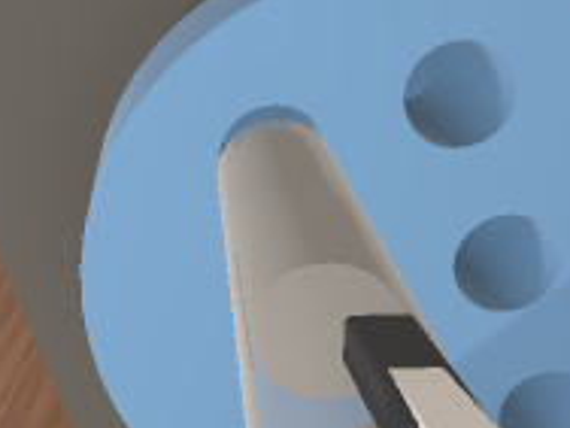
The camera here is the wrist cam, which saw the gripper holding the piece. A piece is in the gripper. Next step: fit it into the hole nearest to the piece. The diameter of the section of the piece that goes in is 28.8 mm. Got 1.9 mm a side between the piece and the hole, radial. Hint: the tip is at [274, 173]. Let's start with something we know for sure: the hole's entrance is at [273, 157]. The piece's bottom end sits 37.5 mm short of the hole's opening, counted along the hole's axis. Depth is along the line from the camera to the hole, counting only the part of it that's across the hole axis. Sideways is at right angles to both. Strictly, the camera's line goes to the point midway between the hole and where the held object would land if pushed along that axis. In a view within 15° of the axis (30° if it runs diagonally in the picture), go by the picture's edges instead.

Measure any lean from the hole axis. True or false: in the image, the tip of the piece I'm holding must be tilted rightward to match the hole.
False

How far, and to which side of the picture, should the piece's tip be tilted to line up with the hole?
2.8° to the left

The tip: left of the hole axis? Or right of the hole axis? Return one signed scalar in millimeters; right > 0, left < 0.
-2

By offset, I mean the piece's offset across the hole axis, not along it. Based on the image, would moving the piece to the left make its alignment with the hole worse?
Yes

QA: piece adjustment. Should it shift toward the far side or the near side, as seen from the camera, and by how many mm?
Far side, 10 mm

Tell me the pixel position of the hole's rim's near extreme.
[251, 110]

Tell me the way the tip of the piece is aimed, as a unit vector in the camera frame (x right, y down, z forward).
[0.07, -0.26, 0.96]

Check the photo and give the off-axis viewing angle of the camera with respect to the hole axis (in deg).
20.2°

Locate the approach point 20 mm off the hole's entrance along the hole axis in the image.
[285, 180]

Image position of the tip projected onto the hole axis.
[297, 204]

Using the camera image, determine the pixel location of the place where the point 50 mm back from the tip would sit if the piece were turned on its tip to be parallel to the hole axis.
[317, 262]

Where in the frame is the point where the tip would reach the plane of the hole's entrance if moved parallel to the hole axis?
[255, 131]
